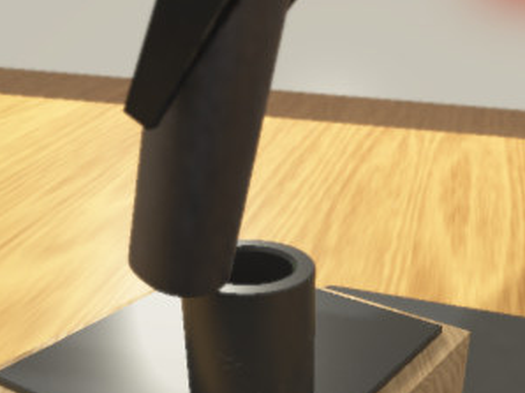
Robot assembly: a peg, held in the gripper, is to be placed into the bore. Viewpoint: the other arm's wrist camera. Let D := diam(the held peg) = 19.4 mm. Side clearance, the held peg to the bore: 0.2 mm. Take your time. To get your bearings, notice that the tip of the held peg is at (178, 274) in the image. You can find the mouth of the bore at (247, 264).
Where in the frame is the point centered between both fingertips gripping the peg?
(173, 108)

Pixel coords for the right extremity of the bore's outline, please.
(293, 263)

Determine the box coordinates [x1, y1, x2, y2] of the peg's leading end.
[137, 251, 218, 298]

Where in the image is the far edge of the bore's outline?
(245, 246)

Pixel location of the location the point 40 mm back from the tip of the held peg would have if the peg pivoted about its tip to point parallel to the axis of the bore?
(158, 50)

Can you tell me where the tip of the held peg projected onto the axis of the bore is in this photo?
(246, 242)

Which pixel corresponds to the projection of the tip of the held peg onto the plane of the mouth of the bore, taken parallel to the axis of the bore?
(180, 297)

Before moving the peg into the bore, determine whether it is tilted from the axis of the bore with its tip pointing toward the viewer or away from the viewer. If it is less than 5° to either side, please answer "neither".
Away

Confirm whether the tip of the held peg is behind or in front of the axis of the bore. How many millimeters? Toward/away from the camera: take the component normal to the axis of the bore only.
In front, 15.1 mm

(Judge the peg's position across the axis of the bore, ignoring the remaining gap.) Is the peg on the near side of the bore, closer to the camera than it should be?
Yes

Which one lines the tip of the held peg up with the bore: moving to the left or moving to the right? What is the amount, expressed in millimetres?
Right, 14.0 mm

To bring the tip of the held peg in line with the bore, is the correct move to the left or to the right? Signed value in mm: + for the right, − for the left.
14.0
